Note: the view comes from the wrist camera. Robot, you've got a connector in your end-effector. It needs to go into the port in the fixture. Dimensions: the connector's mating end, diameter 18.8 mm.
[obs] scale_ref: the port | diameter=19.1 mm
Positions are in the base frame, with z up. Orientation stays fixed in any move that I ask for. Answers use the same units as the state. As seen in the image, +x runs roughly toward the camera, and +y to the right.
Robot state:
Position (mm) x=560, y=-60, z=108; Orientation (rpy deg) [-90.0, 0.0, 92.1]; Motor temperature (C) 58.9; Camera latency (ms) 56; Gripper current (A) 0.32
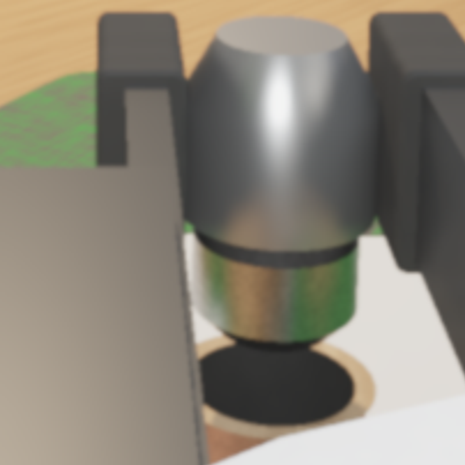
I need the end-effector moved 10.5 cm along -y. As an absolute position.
x=560, y=-165, z=108
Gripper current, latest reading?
0.32 A
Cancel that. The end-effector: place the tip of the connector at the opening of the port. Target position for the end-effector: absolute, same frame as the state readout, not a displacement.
x=560, y=-60, z=101
